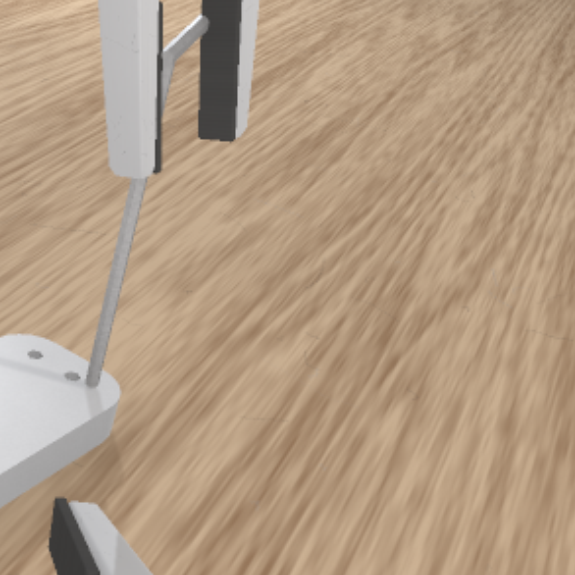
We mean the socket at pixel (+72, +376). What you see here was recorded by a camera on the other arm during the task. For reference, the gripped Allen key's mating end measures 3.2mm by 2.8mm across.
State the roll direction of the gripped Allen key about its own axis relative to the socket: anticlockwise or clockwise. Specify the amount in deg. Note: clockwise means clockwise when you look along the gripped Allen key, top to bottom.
Unclear from this view: probably between 11 deg anticlockwise and 72 deg anticlockwise. A closer look or another angle would help.
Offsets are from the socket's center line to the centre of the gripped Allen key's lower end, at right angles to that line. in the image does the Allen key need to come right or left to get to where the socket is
left
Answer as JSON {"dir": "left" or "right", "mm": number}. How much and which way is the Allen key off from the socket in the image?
{"dir": "right", "mm": 4.8}
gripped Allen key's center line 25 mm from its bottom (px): (112, 293)
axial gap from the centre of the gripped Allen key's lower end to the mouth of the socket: 0.6 mm
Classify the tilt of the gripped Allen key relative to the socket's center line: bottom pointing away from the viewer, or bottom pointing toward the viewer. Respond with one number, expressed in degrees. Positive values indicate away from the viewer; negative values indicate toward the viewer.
3
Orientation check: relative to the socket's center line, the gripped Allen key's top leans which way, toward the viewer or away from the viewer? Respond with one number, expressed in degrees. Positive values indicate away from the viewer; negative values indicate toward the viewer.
-3
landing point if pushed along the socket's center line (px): (91, 386)
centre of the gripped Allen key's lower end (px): (91, 384)
